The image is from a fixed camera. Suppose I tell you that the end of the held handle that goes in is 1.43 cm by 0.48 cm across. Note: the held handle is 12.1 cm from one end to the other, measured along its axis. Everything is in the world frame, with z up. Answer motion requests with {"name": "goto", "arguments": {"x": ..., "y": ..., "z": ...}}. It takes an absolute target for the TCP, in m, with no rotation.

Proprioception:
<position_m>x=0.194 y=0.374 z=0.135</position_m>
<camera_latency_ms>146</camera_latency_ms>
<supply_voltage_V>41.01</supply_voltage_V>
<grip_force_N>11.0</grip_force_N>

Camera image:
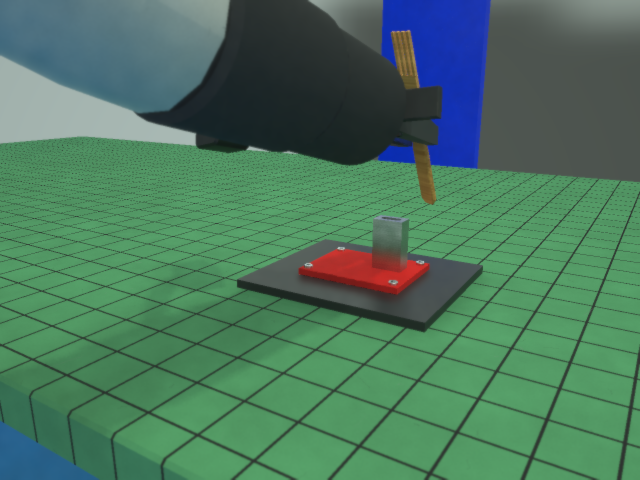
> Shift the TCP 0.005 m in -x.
{"name": "goto", "arguments": {"x": 0.189, "y": 0.374, "z": 0.135}}
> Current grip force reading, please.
11.0 N
